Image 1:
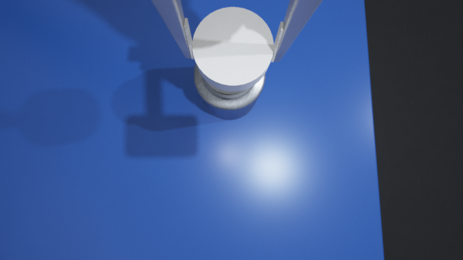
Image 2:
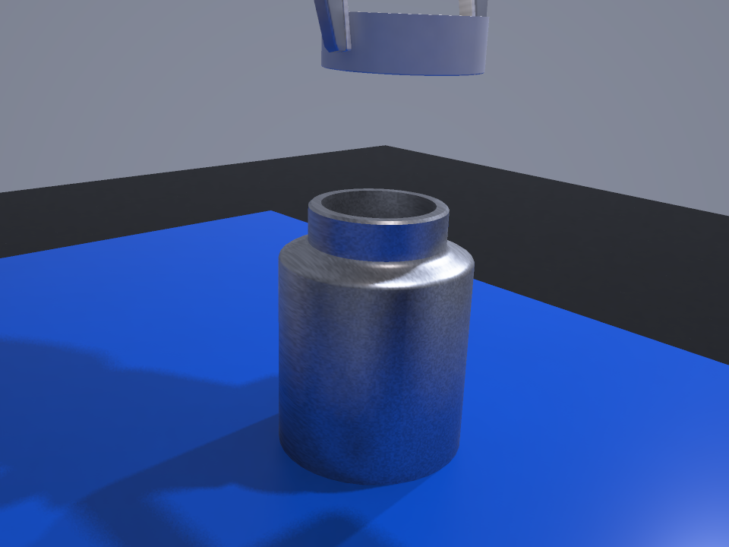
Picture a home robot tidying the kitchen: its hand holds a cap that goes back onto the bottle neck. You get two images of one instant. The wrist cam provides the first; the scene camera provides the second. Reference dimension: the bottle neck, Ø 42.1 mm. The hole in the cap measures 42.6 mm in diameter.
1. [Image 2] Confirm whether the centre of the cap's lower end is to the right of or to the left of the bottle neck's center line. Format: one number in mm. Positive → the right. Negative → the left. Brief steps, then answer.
Bottom at (402, 68), bottle neck at (378, 203)
Gap along the axis ≈ 39.3 mm
Pushed straight on, it lands at (396, 206)
Its miss has a component of 17.3 px to the right
Scale that way ≈ 3.37 px/mm
Offset = 17.3 / 3.37 = 5.1 mm
Answer: 5.1
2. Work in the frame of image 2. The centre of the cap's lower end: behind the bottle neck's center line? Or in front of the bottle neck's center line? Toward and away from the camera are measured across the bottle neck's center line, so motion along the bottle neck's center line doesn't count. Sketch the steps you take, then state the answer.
Image 2: bottom at (402, 68), bottle neck at (378, 203)
Image 1: bottom at (232, 55), bottle neck at (229, 68)
Let g be the gap along the axis, d the offset away from image 2's camera, and s the offset to the right in image 2
s ≈ 5.1 mm
In image 2 it looks 37.6 mm out along the axis: 0.97 g + 0.24 d = 37.6
In image 1 it looks 1.9 mm across the axis (right is positive): 0.69 d + 0.72 s = 1.9
Solving: g = 39.4 mm, d = -2.6 mm
Answer: in front
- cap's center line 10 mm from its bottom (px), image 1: (233, 48)
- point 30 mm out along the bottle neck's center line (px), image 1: (229, 52)
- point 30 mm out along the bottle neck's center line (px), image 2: (383, 101)
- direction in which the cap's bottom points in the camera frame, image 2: [-0.04, 0.95, 0.32]
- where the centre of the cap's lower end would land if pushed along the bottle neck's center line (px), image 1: (232, 75)
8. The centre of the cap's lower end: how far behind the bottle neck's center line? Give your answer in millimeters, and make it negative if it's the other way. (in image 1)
-5.4
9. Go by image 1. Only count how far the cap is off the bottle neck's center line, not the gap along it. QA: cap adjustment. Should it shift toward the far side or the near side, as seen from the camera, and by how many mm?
Far side, 5.4 mm
